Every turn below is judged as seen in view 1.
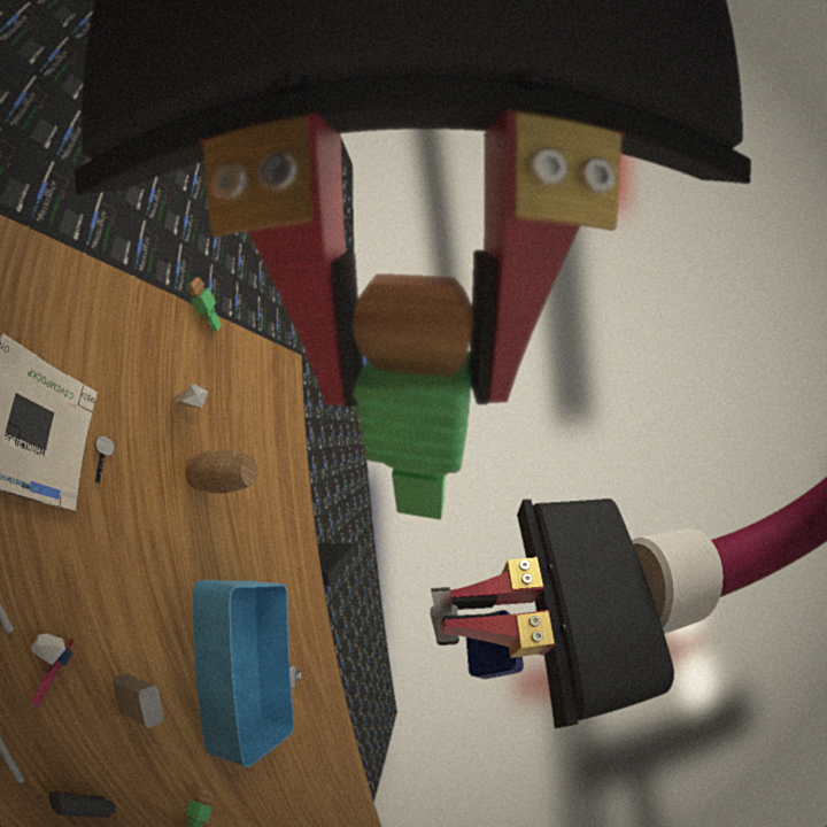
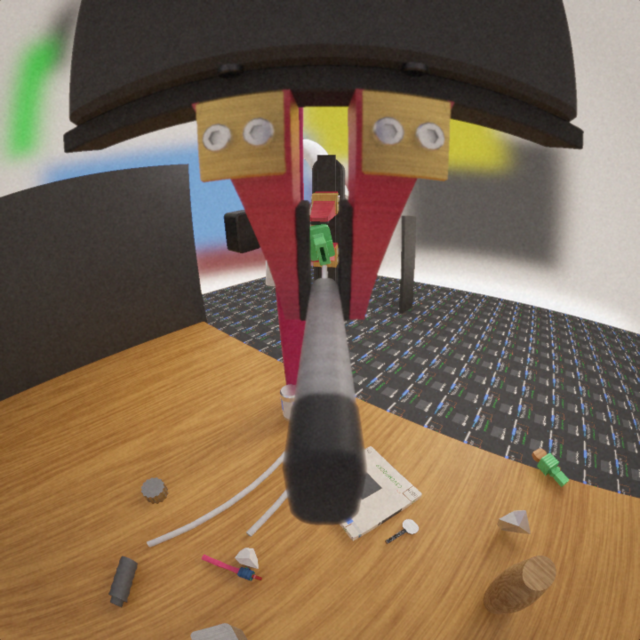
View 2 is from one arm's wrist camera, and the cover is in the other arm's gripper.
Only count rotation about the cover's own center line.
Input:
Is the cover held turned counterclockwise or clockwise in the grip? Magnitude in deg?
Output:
clockwise, 13 degrees
